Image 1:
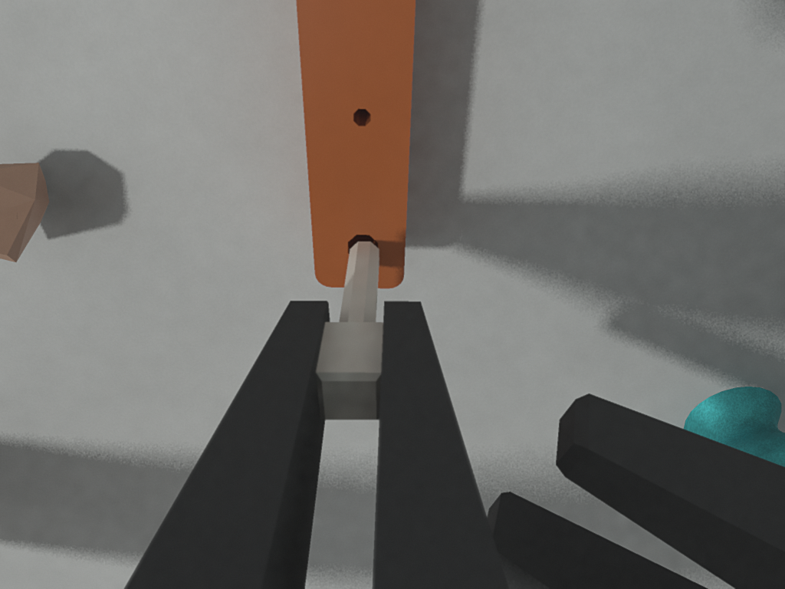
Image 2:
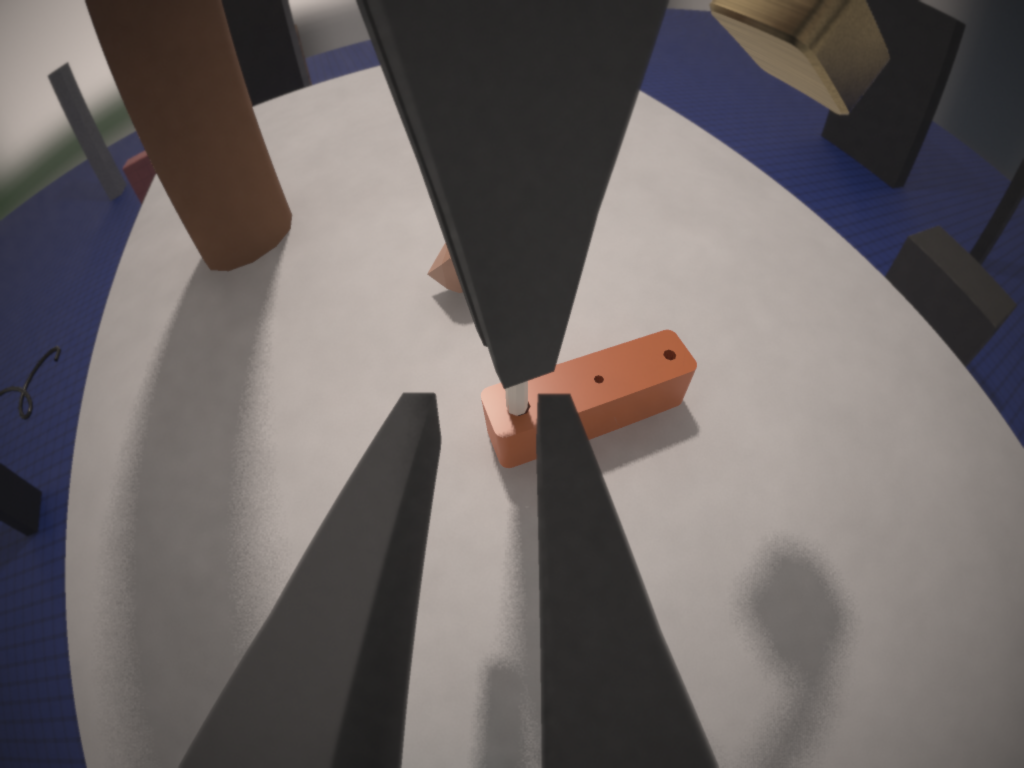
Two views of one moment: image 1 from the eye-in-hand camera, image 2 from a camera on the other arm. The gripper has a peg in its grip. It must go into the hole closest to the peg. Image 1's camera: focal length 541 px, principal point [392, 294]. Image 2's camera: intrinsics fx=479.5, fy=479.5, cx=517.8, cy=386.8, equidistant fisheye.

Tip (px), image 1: [364, 254]
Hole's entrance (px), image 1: [363, 248]
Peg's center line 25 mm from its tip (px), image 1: [358, 311]
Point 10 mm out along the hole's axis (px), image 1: [360, 269]
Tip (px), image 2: [516, 406]
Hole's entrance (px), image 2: [519, 406]
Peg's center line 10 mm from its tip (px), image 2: [516, 390]
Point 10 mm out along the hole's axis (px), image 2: [518, 390]
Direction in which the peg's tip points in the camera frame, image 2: [0.01, 0.58, 0.82]
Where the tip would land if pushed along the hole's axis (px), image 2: [517, 408]
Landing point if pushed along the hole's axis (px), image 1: [365, 252]
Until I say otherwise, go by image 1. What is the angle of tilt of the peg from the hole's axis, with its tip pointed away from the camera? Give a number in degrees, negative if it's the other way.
1.5
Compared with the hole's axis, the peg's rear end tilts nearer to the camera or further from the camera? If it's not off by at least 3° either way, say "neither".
neither
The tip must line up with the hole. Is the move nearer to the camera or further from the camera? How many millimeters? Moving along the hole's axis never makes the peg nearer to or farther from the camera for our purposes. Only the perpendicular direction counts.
1.0 mm nearer
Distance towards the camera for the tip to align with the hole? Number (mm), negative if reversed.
1.0
